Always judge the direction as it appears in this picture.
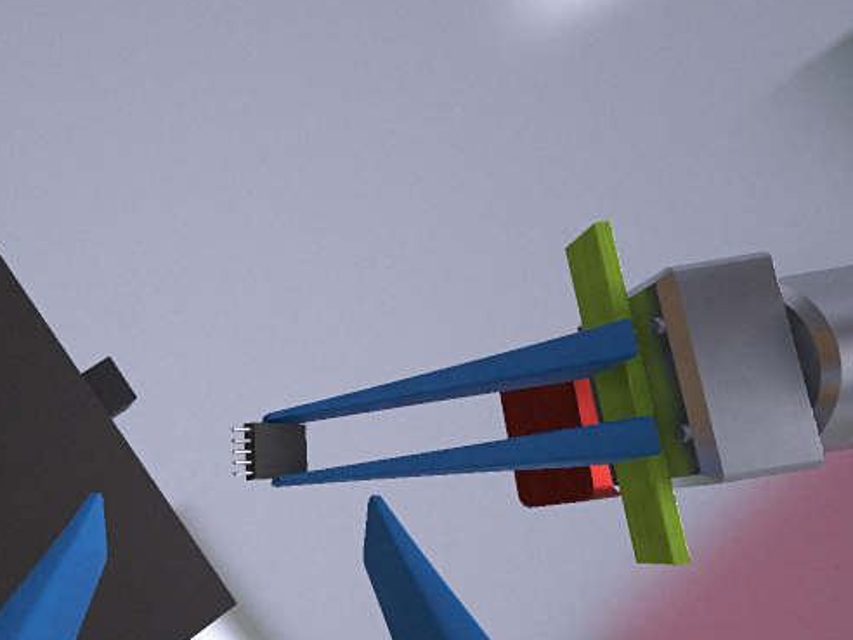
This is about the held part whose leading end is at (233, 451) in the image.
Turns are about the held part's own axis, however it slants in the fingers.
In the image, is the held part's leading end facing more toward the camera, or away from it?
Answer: Toward
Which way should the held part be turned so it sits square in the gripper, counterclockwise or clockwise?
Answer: Counterclockwise
